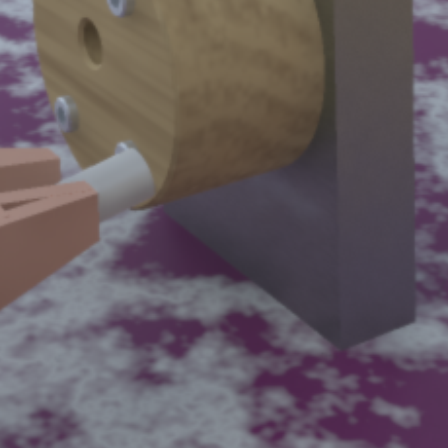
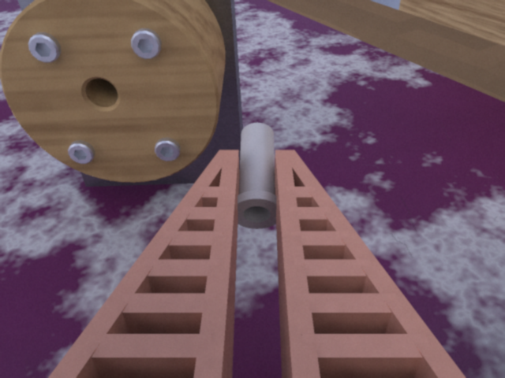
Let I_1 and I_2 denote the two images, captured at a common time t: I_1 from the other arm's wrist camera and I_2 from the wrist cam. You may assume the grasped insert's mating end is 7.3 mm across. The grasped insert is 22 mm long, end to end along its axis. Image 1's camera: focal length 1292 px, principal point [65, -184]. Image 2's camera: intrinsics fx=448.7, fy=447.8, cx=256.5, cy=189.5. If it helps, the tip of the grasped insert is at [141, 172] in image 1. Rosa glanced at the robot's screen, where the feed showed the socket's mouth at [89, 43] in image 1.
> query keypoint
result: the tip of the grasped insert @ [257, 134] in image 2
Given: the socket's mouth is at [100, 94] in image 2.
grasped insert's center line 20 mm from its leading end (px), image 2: [256, 206]
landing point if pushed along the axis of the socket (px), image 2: [257, 108]
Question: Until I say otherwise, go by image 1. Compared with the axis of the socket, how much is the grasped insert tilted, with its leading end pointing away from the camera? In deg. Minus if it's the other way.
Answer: -6
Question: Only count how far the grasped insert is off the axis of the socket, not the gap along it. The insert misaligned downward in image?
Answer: Yes
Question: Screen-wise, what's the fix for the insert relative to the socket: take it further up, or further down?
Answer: Take it further up on the screen.
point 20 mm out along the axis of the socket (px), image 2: [74, 141]
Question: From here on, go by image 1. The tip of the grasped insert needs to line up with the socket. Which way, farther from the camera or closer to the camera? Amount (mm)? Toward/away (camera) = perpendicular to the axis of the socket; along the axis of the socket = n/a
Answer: farther, 31 mm
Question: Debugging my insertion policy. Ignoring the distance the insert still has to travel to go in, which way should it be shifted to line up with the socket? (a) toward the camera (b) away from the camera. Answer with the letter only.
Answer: b
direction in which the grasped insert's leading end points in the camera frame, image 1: [0.87, -0.31, 0.38]
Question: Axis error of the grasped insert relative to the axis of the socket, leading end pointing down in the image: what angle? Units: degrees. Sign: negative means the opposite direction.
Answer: -9
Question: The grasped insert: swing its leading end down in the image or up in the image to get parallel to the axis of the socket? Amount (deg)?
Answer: down, 9°
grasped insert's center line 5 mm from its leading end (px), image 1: [110, 187]
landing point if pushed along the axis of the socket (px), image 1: [210, 152]
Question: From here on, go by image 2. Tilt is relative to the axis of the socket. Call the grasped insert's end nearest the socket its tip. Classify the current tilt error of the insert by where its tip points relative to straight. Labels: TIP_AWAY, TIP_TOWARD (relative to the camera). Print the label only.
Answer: TIP_TOWARD
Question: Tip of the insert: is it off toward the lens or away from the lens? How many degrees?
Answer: Toward the lens, 10°
